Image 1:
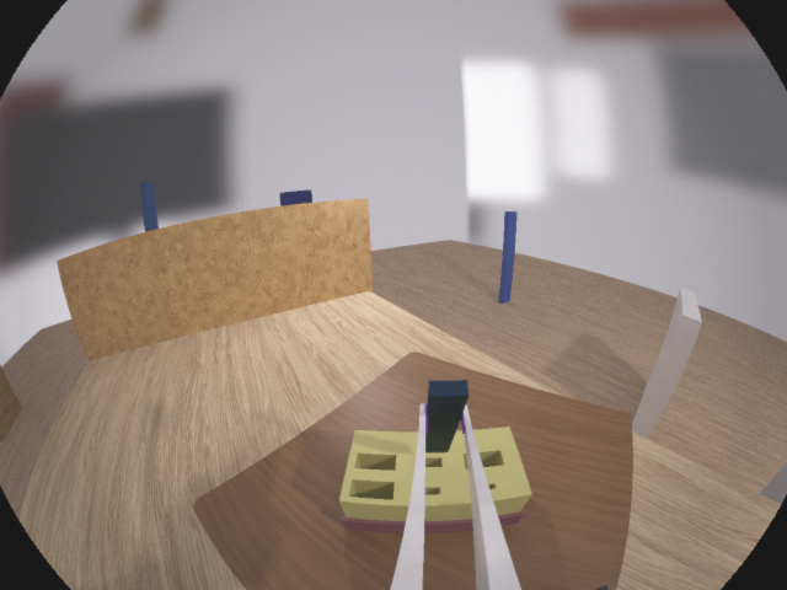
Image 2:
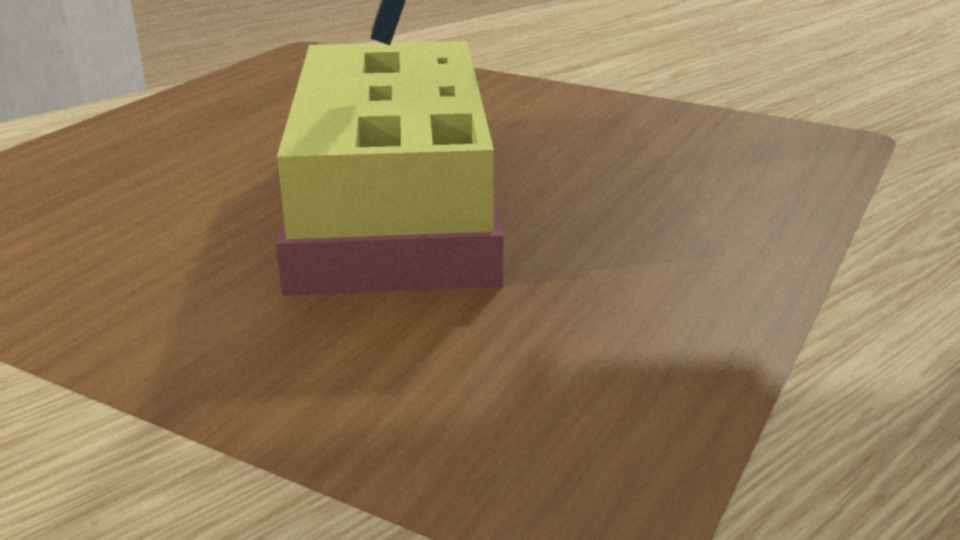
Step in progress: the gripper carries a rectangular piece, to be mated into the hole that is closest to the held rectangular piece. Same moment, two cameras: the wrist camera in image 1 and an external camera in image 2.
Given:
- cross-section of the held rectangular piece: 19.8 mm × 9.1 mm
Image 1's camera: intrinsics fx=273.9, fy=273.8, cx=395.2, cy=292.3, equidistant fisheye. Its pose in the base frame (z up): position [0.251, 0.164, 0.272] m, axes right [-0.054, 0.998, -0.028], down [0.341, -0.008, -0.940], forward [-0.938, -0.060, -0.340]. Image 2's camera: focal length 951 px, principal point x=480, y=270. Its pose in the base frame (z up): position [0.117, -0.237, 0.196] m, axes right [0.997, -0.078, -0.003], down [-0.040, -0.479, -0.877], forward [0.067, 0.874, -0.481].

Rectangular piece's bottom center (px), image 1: x=436, y=447
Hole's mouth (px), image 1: x=430, y=462
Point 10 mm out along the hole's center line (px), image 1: x=430, y=456
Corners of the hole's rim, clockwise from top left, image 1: x=418, y=458, x=441, y=457, x=442, y=466, x=418, y=467
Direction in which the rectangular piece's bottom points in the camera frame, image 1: [0.06, 0.75, 0.66]
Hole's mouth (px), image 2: x=380, y=93
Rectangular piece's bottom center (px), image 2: x=381, y=36
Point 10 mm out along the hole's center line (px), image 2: x=379, y=71
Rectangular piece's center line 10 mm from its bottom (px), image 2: x=388, y=15
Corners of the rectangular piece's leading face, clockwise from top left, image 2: x=372, y=26, x=391, y=33, x=390, y=46, x=370, y=38
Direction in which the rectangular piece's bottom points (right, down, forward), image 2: [-0.36, 0.82, 0.44]
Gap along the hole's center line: 25 mm
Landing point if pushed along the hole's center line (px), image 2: x=384, y=90
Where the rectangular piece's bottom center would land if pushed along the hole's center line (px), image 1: x=434, y=463

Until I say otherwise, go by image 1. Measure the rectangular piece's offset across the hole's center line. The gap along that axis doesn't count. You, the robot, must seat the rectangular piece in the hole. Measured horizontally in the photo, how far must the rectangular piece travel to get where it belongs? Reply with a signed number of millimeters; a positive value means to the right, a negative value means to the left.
-3 mm

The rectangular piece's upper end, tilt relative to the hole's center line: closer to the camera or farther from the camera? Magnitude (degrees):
21.3° closer

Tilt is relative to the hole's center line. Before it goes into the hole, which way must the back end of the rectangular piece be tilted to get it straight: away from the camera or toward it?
The back end must be tilted 21.3° away from the camera.

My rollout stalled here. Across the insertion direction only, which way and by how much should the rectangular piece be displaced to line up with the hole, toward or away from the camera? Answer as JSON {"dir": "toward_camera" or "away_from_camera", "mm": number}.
{"dir": "away_from_camera", "mm": 1}

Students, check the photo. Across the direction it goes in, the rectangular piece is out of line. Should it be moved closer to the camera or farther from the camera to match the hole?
Farther
